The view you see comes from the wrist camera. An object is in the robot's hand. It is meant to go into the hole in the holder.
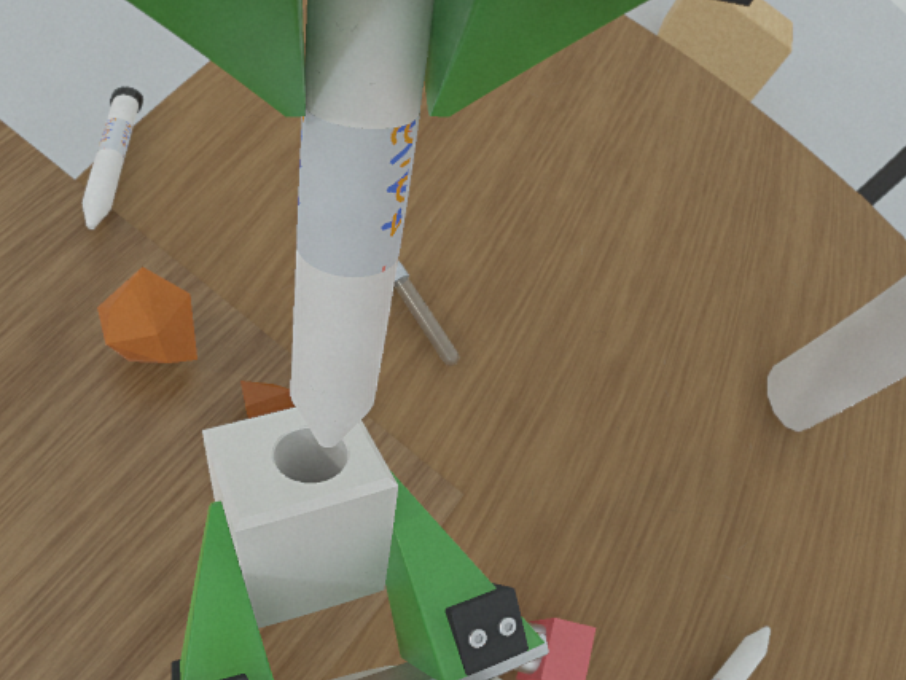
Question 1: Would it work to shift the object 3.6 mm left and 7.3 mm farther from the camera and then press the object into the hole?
Not yet. Swing the object's back end 4° left and 4° farther from the camera, pivoting on its tip. Then make that move, and guide it straight in.
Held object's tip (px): [327, 440]
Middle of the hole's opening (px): [310, 453]
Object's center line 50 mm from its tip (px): [349, 234]
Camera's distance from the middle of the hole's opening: 15.4 cm
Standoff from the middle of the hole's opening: 12.0 mm
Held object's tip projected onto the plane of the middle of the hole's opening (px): [327, 477]
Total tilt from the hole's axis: 6°
